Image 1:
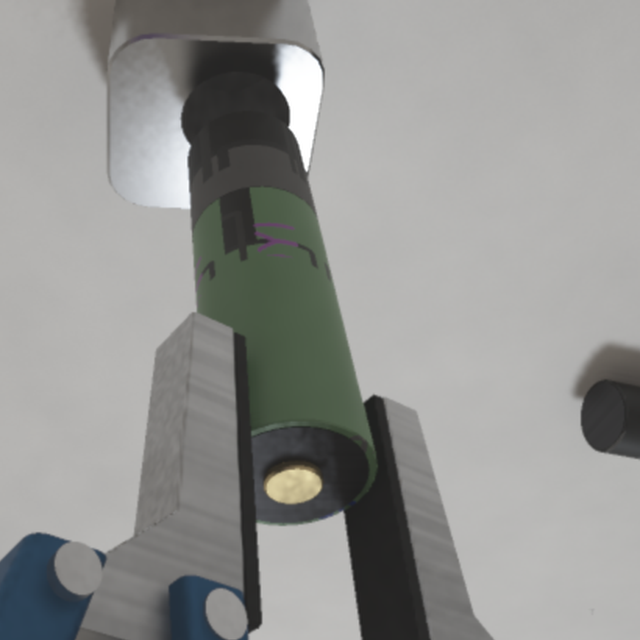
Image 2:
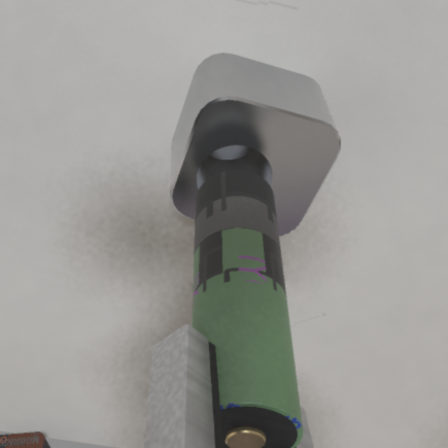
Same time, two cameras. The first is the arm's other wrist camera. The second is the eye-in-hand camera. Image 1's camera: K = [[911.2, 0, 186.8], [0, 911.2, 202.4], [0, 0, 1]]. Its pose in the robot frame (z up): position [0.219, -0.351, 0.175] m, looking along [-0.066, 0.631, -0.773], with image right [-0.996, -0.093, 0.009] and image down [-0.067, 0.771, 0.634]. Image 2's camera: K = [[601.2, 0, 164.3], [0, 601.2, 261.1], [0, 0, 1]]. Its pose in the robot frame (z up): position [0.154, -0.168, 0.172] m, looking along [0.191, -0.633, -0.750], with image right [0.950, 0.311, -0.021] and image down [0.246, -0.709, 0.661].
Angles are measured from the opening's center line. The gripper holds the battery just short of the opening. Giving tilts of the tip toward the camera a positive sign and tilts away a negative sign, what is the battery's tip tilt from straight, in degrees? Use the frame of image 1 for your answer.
-2°
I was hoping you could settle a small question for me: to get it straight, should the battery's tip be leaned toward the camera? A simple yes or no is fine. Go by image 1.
Yes
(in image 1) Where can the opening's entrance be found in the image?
(235, 119)
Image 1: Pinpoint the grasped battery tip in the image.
(244, 158)
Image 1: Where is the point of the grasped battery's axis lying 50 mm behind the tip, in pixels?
(274, 358)
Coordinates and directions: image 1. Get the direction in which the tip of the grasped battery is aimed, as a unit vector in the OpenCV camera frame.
[-0.04, -0.60, 0.80]
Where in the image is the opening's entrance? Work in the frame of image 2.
(234, 178)
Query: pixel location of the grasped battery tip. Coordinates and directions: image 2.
(234, 201)
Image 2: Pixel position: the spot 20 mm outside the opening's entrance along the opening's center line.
(239, 221)
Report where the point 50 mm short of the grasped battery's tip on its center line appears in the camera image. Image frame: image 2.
(241, 349)
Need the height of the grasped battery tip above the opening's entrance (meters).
0.012 m
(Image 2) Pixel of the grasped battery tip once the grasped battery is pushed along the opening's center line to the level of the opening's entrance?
(231, 176)
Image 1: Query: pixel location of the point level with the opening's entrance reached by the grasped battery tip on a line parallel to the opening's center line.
(240, 122)
